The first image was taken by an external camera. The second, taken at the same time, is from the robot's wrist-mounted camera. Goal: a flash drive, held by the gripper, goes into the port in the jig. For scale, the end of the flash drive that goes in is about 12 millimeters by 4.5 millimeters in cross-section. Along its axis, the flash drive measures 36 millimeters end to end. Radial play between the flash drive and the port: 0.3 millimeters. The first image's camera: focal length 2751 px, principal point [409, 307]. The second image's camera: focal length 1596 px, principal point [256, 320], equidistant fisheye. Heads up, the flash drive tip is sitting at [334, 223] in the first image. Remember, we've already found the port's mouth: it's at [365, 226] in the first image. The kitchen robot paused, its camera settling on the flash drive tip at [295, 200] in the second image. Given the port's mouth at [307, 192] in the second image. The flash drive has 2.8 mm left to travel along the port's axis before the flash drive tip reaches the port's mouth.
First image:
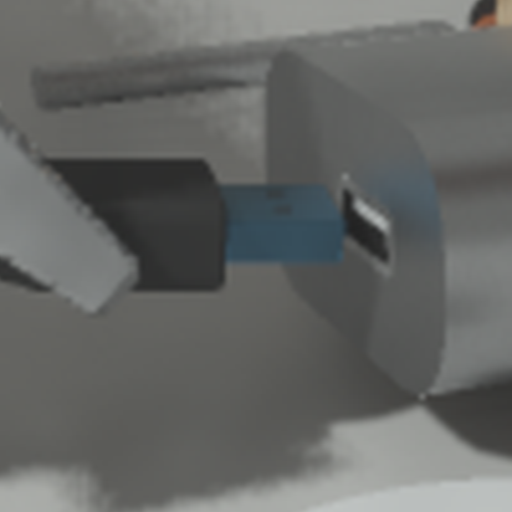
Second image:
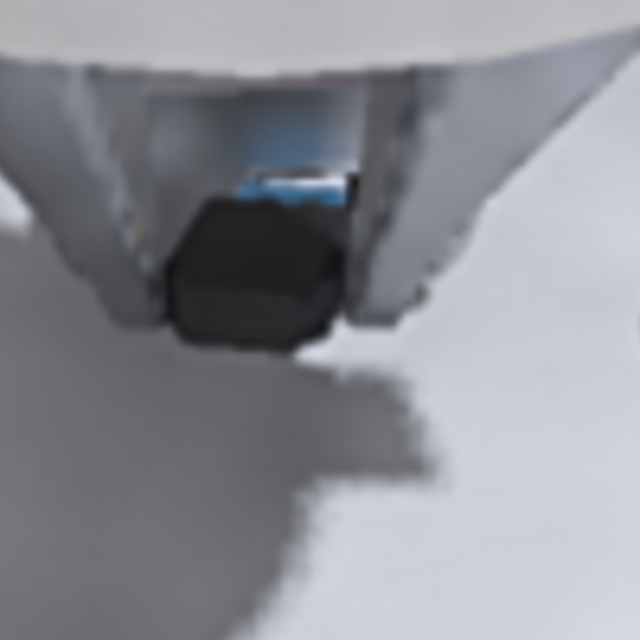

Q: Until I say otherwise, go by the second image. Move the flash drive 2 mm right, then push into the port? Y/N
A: No. Tilt the flash drive's tail end 10° right and 5° to the far side, pivoting on its tip. Then make that move, and push it straight in.
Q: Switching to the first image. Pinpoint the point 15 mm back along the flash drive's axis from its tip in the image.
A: [185, 223]
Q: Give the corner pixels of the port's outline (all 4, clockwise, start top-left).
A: [343, 186], [387, 218], [388, 267], [344, 233]
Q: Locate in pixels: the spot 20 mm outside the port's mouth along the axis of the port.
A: [173, 251]
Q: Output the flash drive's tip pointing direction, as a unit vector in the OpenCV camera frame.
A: [0.98, -0.01, 0.20]
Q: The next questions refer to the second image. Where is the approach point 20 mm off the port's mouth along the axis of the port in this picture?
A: [312, 265]
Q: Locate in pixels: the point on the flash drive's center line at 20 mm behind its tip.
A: [265, 262]
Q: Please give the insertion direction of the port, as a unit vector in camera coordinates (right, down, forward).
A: [0.00, -0.47, 0.88]
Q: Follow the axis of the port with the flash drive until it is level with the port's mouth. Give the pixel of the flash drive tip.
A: [294, 191]
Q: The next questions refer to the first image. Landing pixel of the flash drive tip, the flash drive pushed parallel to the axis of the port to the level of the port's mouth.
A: [360, 220]
